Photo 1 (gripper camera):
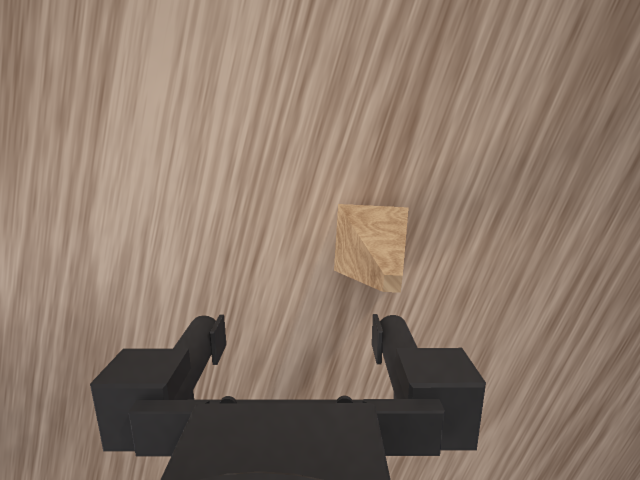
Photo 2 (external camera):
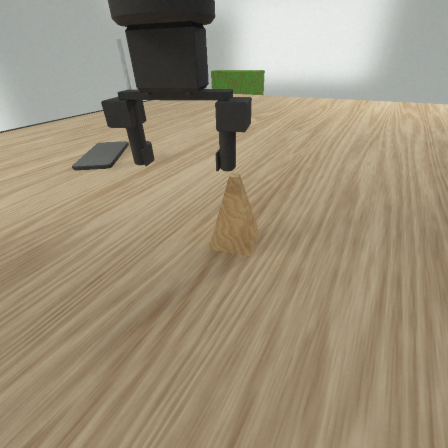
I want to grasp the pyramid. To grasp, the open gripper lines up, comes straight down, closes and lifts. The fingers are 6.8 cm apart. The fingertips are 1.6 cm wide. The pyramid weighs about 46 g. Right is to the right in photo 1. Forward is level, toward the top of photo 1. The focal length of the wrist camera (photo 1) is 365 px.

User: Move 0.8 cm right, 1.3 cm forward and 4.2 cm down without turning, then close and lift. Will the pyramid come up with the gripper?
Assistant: No.
